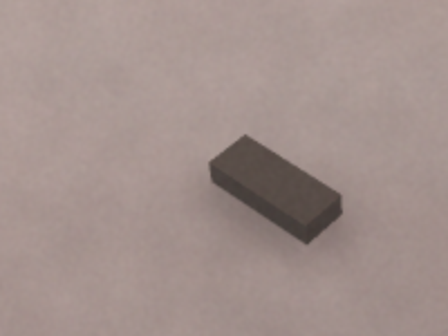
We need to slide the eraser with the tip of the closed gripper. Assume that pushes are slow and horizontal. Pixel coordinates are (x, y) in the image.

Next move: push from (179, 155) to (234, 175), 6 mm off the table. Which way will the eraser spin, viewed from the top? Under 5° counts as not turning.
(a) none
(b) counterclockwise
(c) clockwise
a
